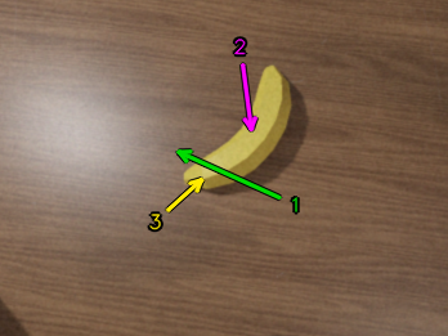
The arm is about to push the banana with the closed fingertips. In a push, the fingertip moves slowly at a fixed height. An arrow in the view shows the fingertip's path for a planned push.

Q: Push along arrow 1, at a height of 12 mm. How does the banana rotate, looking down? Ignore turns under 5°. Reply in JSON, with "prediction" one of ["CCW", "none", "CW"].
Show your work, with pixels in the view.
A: The push goes from (279, 197) to (179, 152).
In the view, it goes mostly left.
The center of mass is at (250, 134).
The push's line passes below the center of mass.
Pushing left, below the center of mass, turns it clockwise.
Answer: {"prediction": "CW"}
